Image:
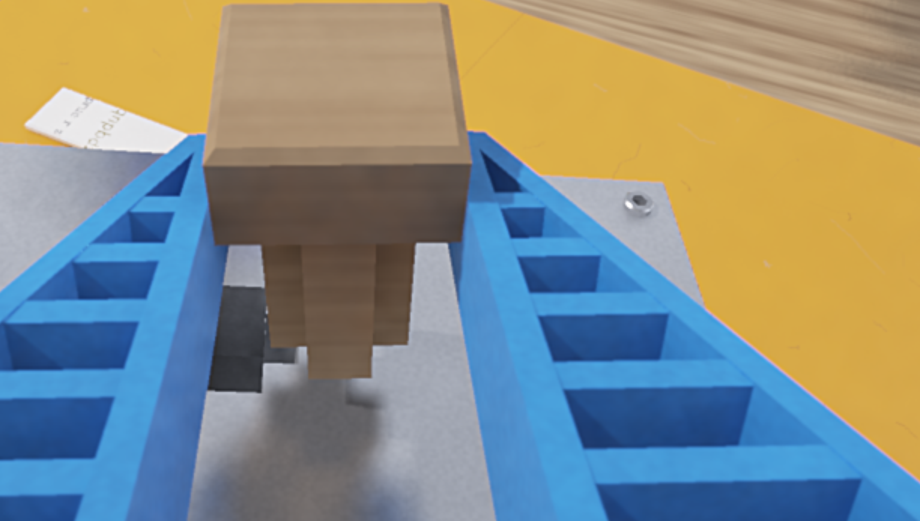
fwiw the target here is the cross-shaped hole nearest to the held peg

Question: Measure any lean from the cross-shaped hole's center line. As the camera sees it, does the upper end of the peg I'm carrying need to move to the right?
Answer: Yes
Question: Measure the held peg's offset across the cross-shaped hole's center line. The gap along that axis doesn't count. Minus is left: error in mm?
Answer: 11.8 mm
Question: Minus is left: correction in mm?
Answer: -11.8 mm
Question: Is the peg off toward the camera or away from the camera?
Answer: toward the camera
